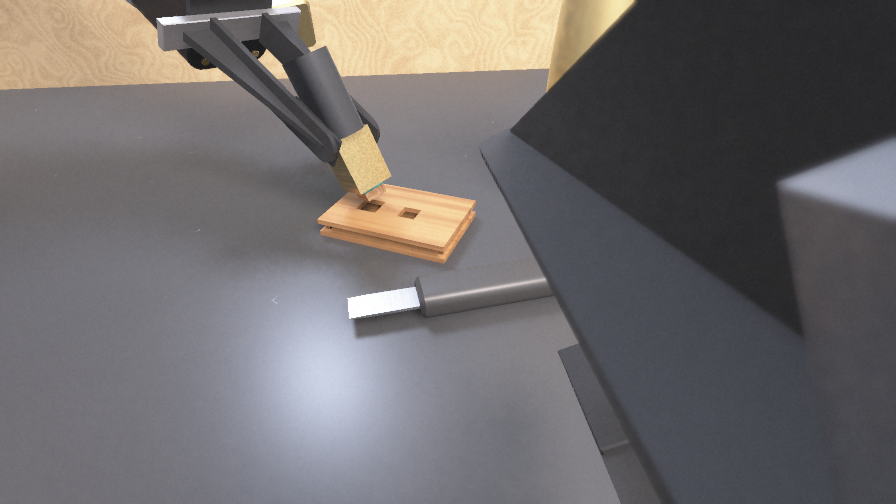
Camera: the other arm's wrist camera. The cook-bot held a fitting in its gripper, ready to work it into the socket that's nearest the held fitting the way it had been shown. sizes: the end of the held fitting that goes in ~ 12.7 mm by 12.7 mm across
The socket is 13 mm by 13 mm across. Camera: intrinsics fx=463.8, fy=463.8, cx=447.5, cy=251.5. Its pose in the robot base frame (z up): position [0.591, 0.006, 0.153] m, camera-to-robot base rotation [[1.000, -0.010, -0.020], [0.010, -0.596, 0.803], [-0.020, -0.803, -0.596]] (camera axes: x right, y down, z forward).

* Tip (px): (373, 195)
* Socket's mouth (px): (370, 205)
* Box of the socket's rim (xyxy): [355, 198, 385, 212]
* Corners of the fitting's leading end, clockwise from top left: (360, 199), (376, 189), (385, 191), (369, 201)
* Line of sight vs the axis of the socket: 60°
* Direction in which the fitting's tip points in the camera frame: [0.36, 0.82, 0.45]
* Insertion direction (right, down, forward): [0.02, 0.80, 0.60]
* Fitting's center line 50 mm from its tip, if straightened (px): (362, 112)
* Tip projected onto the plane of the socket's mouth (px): (374, 206)
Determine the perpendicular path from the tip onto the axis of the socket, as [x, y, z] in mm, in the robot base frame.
[-2.3, 1.0, 0.0]
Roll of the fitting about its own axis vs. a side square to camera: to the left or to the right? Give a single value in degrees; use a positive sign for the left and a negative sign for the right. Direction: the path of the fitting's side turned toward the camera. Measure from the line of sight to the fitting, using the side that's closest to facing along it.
-21
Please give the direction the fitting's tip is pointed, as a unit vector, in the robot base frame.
[0.34, -0.12, -0.93]
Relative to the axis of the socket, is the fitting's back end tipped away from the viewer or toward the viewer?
Away
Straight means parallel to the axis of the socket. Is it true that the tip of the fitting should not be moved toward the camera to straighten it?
Yes
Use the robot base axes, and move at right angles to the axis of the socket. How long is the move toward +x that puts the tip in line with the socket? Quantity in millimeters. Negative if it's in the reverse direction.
-2.3
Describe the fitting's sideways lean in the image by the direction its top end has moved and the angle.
Left, 18°
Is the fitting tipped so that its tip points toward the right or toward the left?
Its tip points toward the right.
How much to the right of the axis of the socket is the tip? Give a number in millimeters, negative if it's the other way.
2.0
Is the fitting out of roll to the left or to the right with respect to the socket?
Left
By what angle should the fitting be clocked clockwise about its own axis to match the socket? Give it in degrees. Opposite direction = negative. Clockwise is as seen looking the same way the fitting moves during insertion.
-29
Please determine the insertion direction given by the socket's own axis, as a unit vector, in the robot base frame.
[0.00, 0.00, -1.00]
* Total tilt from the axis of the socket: 21°
